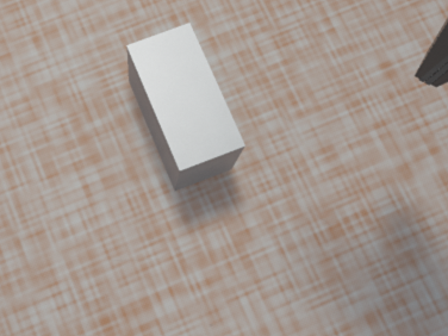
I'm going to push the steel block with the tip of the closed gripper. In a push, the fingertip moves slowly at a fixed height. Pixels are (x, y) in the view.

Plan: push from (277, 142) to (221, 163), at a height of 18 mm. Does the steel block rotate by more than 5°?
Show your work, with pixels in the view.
In the view, it goes mostly left.
The center of mass is at (181, 110).
The push's line passes below the center of mass.
Pushing left, below the center of mass, turns it clockwise.
Answer: Yes
